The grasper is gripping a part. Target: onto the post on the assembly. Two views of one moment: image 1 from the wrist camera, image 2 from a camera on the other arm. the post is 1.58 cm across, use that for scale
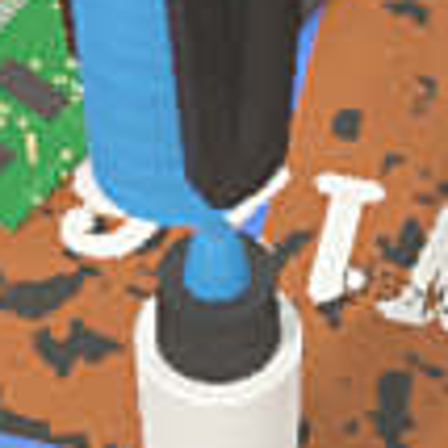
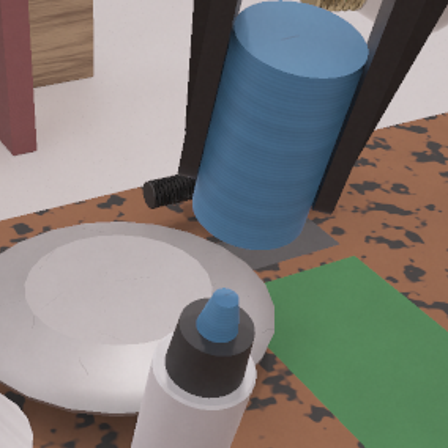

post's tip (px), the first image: (215, 231)
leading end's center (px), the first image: (179, 159)
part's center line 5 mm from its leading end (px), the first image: (178, 127)
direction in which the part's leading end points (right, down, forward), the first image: [0.00, 0.68, 0.74]
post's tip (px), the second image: (226, 297)
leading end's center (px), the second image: (247, 211)
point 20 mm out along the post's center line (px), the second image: (252, 213)
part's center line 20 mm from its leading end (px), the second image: (279, 110)
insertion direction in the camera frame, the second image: [-0.14, 0.61, 0.78]
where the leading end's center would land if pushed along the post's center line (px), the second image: (227, 278)
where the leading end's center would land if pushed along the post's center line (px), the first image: (184, 254)
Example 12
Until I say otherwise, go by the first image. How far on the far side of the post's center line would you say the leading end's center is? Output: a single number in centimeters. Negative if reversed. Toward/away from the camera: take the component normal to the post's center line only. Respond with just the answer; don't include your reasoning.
-0.3
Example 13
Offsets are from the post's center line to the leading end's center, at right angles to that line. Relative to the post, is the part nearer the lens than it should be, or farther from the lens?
Nearer
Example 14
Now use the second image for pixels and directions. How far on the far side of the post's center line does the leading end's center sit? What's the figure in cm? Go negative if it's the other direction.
0.5
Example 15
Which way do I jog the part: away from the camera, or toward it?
toward
